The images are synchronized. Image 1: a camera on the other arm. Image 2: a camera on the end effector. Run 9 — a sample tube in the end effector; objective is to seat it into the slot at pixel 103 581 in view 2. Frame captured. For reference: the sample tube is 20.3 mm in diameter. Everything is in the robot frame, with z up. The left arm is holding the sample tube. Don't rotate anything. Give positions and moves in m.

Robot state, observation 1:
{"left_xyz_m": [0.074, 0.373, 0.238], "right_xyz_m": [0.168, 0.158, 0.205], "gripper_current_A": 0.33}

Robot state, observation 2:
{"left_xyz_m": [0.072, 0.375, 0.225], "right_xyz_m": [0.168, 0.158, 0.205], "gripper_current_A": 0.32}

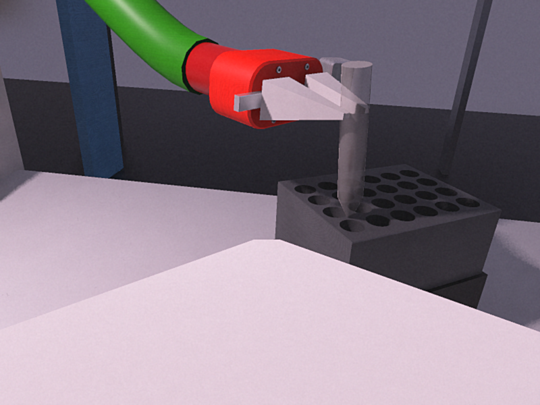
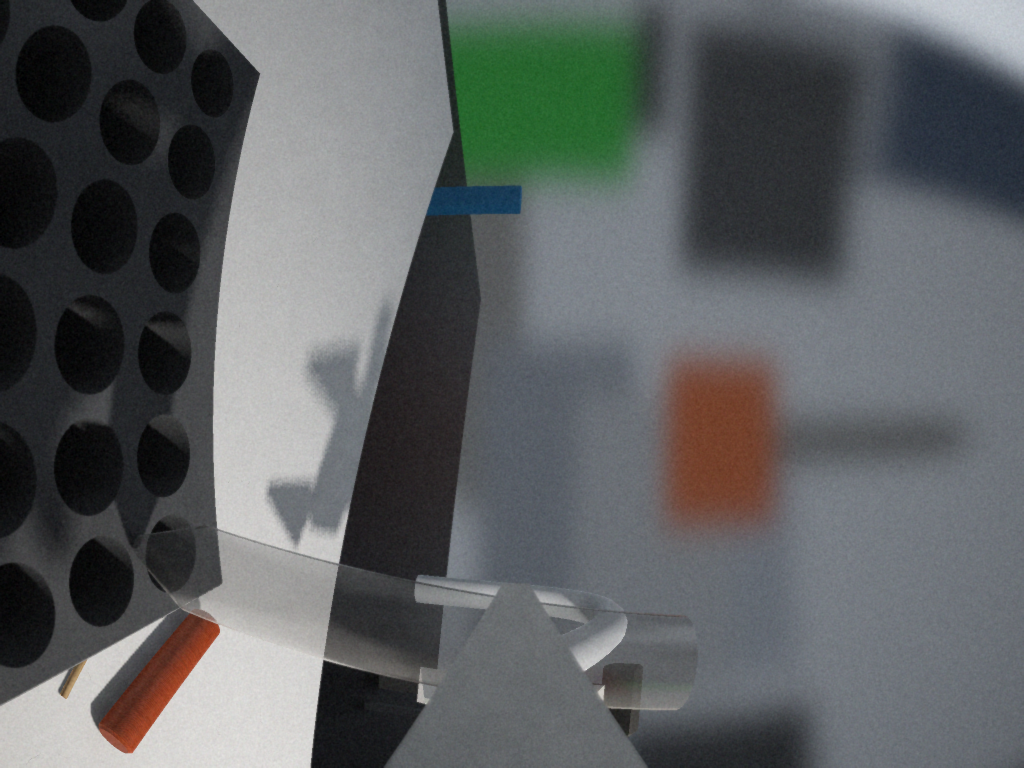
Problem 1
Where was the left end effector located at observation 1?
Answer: [0.074, 0.373, 0.238]

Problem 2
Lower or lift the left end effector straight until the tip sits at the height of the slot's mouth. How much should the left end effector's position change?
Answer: [0.000, 0.000, -0.002]
